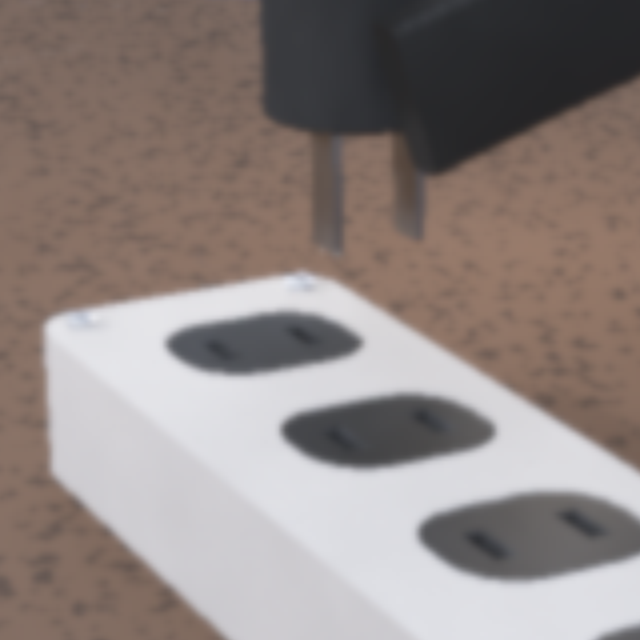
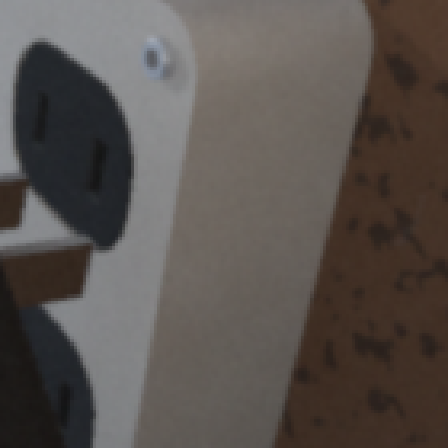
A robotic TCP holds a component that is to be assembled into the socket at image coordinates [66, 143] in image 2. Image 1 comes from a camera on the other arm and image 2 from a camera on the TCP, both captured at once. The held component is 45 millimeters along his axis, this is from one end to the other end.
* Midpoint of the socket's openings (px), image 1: (263, 342)
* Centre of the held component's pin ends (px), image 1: (368, 243)
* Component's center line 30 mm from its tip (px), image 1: (367, 20)
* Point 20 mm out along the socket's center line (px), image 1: (263, 199)
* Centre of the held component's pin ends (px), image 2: (54, 230)
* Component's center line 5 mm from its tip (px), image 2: (11, 237)
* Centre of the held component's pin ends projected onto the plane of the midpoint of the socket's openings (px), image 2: (148, 211)
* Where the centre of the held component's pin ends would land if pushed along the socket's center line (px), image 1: (367, 322)
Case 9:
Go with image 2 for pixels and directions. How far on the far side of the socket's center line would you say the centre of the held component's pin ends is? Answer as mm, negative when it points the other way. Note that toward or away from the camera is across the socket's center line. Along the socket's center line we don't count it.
-14
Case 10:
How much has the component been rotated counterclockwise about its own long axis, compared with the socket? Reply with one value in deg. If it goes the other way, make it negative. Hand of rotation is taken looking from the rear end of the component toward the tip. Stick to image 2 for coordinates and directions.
0
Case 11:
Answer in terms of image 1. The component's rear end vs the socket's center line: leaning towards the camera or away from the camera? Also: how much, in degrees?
Away, 2°
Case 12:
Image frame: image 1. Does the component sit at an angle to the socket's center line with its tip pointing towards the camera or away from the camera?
Towards
